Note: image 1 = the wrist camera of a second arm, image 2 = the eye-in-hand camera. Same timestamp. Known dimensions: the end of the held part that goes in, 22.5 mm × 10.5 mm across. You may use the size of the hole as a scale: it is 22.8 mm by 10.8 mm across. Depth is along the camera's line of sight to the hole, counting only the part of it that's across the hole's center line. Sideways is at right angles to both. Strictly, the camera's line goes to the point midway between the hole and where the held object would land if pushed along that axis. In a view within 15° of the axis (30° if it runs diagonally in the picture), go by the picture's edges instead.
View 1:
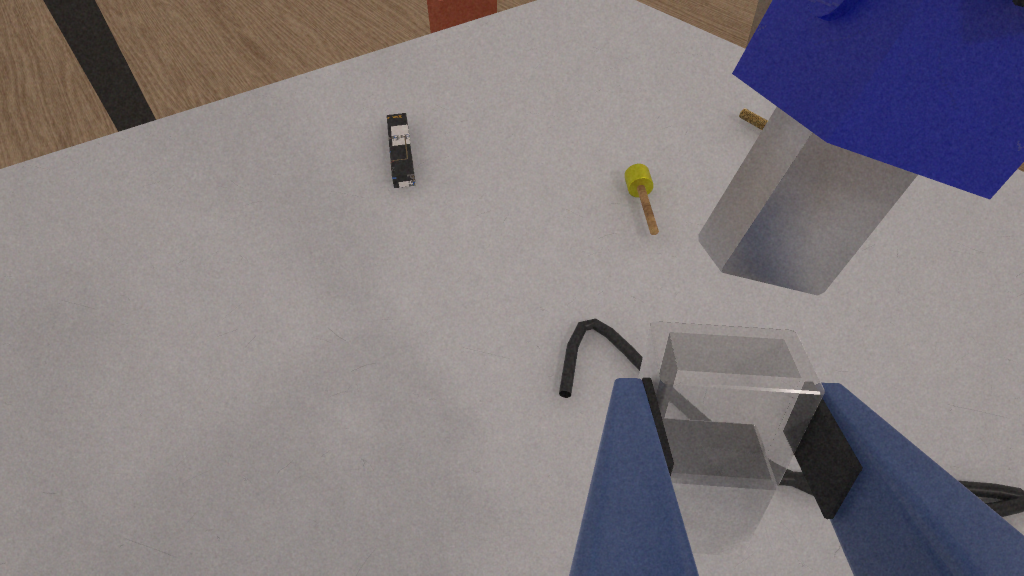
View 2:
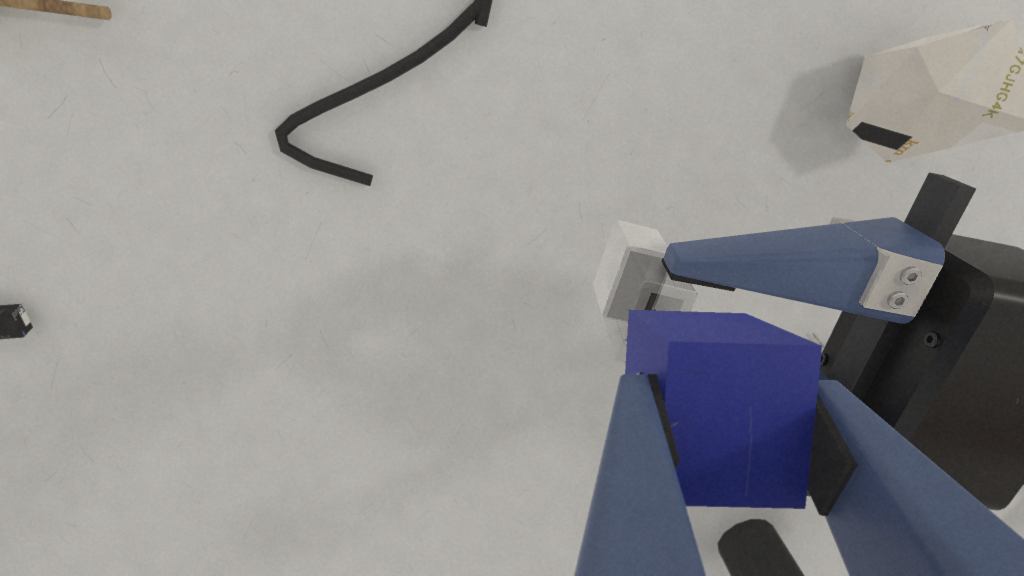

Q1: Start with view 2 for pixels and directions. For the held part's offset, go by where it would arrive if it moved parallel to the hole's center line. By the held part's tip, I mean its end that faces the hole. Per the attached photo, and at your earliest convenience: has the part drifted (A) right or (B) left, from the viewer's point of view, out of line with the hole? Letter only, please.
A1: B
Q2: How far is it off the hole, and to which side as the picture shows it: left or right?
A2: 3 mm to the left
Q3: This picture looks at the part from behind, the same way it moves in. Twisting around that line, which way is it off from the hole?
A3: Counterclockwise.
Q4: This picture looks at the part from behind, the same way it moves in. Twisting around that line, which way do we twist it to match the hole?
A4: Clockwise.
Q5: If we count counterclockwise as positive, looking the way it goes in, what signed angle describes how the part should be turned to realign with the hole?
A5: -12°
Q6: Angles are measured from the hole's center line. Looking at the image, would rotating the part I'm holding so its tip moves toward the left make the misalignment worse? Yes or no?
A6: Yes
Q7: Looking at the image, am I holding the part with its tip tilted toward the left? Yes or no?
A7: Yes
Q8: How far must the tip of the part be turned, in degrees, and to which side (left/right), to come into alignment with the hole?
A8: 8 degrees, right
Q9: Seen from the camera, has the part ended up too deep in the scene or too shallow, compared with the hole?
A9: Too shallow
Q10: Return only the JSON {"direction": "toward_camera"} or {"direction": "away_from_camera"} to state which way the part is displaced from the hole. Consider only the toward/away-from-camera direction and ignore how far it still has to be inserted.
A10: {"direction": "toward_camera"}
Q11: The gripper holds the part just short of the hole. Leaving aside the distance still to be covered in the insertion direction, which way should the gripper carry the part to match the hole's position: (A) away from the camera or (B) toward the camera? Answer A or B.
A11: A
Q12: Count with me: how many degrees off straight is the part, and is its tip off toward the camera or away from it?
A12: 16 degrees, away from the camera.
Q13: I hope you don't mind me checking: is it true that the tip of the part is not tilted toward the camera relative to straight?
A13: Yes
